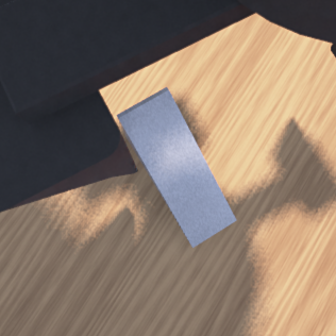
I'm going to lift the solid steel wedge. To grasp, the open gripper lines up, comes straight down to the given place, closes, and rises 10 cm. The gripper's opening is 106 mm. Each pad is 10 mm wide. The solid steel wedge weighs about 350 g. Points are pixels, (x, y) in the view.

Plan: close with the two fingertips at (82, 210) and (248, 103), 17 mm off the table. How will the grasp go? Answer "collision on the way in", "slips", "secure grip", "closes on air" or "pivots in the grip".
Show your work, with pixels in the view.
Way in: clear.
The fingers overlap it by 11 mm from their tips.
Width at the pads: 28 mm
Once gripped, the pads press on it head-on.
Weight: about 350 g
Center of mass: (169, 157), 1 mm horizontally from the middle of where it's gripped
The pads can hold that.
Answer: secure grip
